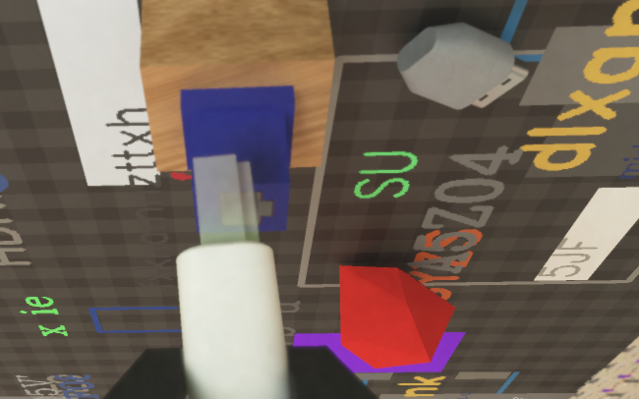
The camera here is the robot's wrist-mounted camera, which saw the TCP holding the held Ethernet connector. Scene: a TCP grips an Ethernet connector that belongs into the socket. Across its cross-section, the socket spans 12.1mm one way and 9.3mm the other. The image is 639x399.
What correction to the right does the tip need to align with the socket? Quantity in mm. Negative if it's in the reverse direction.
4.3
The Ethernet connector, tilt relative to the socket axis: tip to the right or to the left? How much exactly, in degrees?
4° left
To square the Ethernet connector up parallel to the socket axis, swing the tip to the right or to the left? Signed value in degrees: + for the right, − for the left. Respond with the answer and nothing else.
4
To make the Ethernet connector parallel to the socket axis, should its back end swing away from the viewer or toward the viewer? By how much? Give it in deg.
8° toward
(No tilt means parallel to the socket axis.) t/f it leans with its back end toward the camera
false
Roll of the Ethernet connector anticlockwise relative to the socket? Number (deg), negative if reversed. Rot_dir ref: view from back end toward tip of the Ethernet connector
0
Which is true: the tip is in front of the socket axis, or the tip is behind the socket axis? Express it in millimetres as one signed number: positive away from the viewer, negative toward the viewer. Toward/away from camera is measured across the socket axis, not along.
-23.4
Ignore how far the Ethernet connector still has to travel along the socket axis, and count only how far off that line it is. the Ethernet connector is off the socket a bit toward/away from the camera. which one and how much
toward, 23.4 mm
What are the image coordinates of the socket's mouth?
(241, 209)
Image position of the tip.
(215, 170)
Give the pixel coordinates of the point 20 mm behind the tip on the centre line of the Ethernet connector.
(227, 291)
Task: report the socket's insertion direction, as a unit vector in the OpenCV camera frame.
[0.01, -0.82, 0.57]
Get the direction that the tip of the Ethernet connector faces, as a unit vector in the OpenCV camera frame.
[-0.07, -0.89, 0.45]
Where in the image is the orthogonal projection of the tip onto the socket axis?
(242, 237)
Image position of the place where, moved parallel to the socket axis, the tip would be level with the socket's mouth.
(214, 140)
